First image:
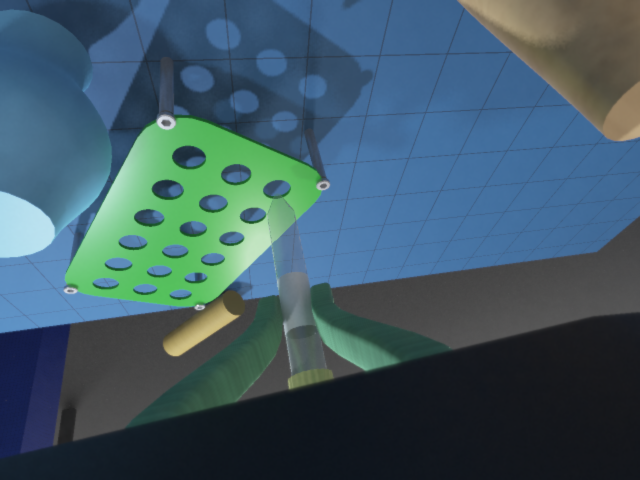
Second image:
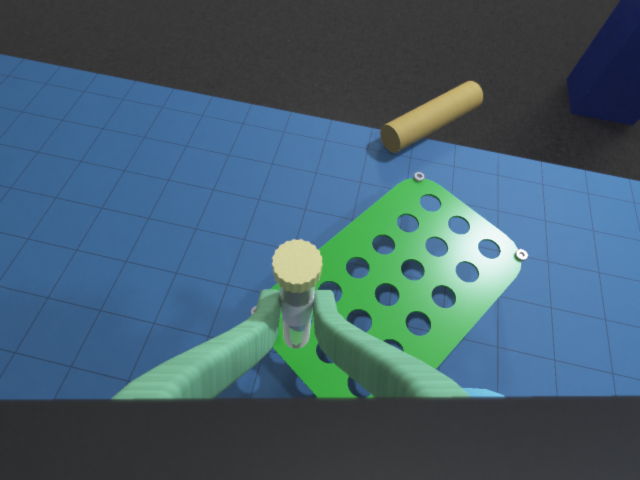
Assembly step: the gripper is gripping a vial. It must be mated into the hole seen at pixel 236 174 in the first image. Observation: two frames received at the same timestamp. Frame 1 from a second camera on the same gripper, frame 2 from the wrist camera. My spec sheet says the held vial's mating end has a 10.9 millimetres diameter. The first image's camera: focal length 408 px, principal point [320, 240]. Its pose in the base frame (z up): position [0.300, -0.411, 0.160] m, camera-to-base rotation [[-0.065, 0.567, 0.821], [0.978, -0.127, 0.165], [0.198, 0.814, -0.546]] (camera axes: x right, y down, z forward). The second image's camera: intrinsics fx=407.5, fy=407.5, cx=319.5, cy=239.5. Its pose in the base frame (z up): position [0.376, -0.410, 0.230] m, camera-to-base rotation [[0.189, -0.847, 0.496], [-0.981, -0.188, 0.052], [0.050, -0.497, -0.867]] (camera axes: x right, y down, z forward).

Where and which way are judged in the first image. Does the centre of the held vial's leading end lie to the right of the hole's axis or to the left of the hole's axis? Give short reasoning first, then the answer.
Tip at [277, 195], hole at [236, 174]
Gap along the axis ≈ 17.8 mm
Pushed straight in, it lands at [271, 164]
Its miss has a component of 36.4 px to the right
Scale that way ≈ 2.37 px/mm
Offset = 36.4 / 2.37 = 15.4 mm
=> right

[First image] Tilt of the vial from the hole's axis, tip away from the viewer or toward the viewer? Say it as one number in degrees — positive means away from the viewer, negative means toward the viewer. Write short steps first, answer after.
If it were straight, the vial would be seen about 50° from end-on
It's seen about 50° from end-on
Its back end leans 50 - 50 = 0°
=> 0

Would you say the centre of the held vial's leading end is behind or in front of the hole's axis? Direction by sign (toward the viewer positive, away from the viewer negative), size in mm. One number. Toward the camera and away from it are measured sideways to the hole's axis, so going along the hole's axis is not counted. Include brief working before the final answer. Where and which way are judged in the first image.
The first image: tip at [277, 195], hole at [236, 174]
The second image: tip at [296, 342], hole at [329, 350]
Let g be the gap along the axis, d the offset away from the first image's camera, and s the offset to the right in the first image
s ≈ 15.4 mm
In the first image it looks 9.5 mm out along the axis: 0.72 g + 0.69 d - 0.04 s = 9.5
In the second image it looks -0.7 mm out along the axis: 0.26 g + 0.96 d - 0.11 s = -0.7
Solving: g = 17.6 mm, d = -3.7 mm
=> 3.7
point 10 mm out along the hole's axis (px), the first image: [238, 192]
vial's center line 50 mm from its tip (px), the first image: [297, 308]
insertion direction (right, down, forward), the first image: [-0.20, -0.81, 0.55]
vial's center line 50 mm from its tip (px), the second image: [296, 300]
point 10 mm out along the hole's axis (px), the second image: [330, 344]
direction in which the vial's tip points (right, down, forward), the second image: [-0.05, 0.50, 0.87]
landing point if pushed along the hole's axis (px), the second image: [296, 352]
